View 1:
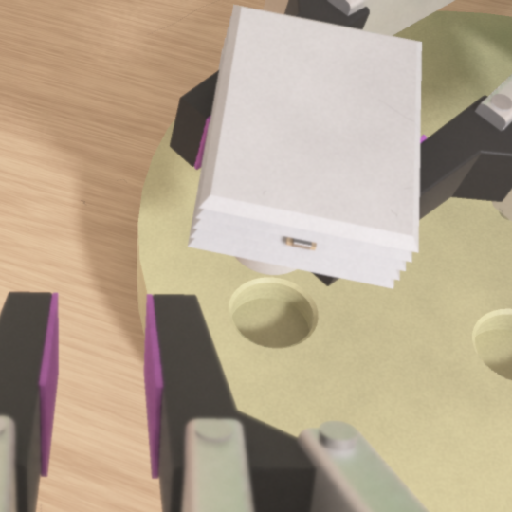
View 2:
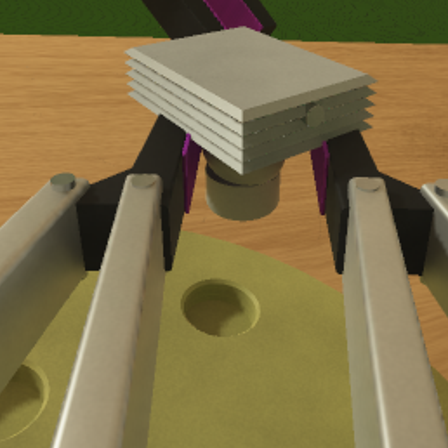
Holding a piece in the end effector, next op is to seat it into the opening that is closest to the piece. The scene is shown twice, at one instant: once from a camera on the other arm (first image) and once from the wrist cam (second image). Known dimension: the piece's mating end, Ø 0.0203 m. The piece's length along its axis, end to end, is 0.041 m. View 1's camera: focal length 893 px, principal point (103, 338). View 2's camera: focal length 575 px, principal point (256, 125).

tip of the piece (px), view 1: (267, 239)
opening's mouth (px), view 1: (273, 311)
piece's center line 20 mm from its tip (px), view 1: (291, 184)
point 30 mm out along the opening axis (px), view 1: (291, 234)
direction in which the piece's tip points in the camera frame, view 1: [-0.08, 0.48, 0.87]
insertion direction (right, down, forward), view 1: [0.02, 0.58, 0.82]
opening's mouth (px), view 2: (220, 306)
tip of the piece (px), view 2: (242, 200)
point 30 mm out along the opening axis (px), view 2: (235, 221)
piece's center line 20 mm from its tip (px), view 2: (243, 136)
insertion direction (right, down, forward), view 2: [-0.16, 0.89, 0.42]
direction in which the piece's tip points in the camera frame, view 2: [-0.01, 0.90, 0.43]
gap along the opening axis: 32 mm
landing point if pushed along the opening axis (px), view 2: (226, 290)
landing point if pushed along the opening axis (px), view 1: (251, 323)

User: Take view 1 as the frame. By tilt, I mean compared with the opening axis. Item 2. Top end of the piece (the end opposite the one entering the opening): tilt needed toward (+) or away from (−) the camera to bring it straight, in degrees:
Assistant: -5°

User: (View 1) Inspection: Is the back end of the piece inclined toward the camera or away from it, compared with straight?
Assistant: The back end is inclined 5° toward the camera.

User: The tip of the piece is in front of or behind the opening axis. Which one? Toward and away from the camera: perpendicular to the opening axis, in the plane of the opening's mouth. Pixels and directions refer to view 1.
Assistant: in front

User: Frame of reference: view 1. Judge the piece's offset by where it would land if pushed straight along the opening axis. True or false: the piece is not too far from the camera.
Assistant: True

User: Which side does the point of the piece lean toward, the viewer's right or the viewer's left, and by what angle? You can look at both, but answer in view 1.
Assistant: The viewer's left, 7°
